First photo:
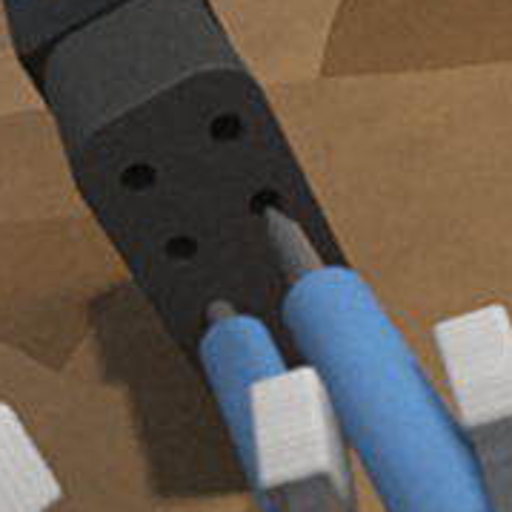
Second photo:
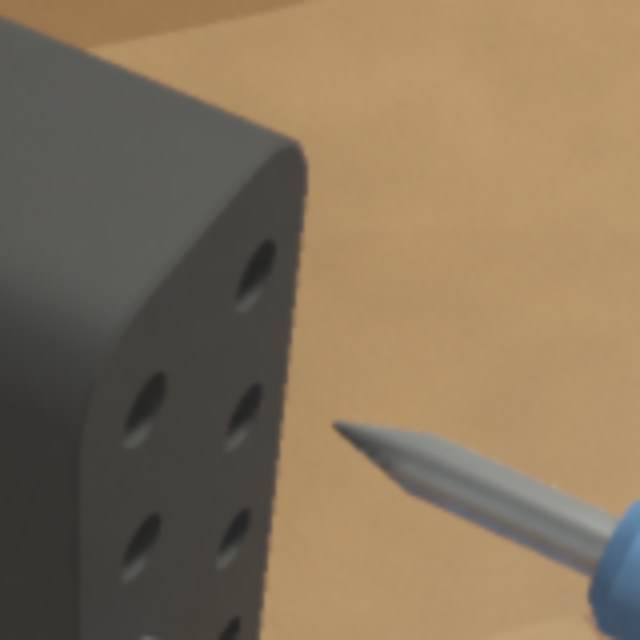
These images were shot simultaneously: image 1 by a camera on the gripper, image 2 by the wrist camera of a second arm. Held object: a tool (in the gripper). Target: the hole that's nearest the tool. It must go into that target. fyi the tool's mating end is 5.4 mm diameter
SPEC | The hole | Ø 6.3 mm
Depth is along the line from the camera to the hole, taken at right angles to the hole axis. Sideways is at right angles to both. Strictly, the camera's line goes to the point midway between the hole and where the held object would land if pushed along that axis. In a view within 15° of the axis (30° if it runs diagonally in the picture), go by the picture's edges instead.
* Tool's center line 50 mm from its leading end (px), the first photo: [387, 409]
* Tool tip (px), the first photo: [268, 210]
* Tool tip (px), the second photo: [334, 423]
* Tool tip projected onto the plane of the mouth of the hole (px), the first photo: [253, 185]
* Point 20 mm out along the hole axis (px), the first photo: [302, 266]
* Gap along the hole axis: 8.5 mm
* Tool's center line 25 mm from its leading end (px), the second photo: [611, 550]
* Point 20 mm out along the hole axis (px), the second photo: [452, 513]
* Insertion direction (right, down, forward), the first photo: [-0.21, -0.50, 0.84]
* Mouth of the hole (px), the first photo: [265, 203]
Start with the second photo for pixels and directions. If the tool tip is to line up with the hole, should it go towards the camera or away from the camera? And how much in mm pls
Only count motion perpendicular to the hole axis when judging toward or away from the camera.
Away, 3.7 mm
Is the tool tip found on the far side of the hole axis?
No
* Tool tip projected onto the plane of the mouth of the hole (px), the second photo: [245, 382]
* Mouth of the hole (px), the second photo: [244, 416]
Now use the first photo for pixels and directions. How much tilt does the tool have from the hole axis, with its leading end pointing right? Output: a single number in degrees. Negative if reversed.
0
